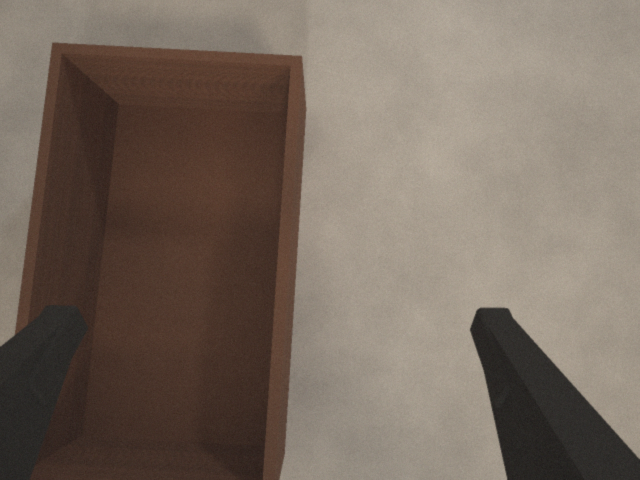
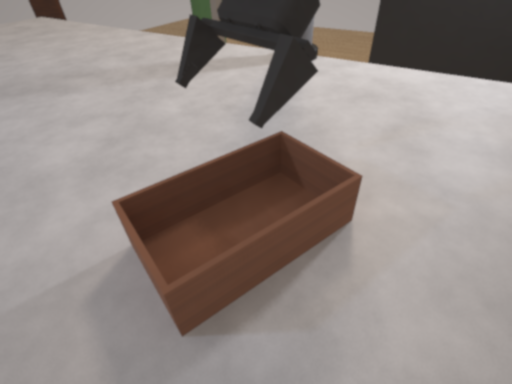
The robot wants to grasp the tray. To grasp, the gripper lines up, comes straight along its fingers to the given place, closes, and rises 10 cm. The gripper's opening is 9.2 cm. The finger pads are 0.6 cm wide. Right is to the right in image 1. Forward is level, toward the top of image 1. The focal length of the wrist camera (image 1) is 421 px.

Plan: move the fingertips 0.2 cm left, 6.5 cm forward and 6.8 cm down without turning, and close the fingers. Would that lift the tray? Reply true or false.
true
